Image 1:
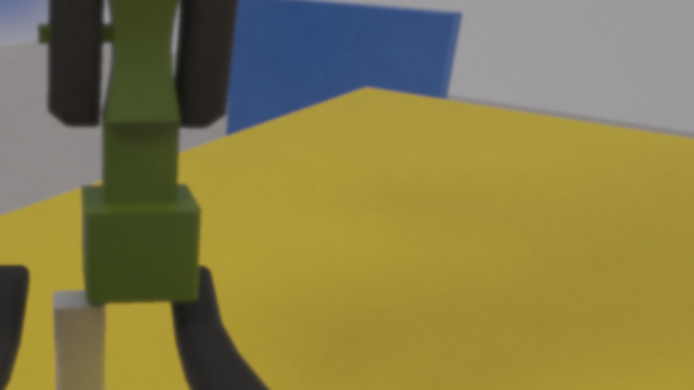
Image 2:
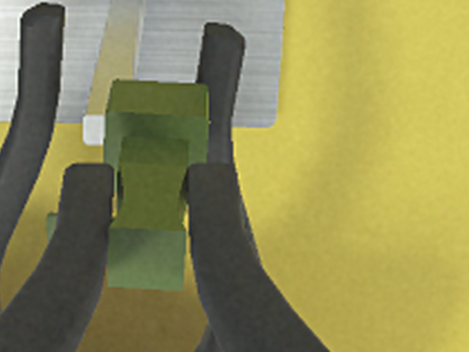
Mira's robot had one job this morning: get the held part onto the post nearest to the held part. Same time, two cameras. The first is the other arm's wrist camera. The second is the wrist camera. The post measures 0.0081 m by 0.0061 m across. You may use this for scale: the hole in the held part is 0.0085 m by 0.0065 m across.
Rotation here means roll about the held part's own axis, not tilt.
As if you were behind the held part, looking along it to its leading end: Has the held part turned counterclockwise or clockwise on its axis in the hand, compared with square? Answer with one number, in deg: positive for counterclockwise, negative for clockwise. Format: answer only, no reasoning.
-3
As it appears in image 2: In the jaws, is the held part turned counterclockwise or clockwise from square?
Clockwise
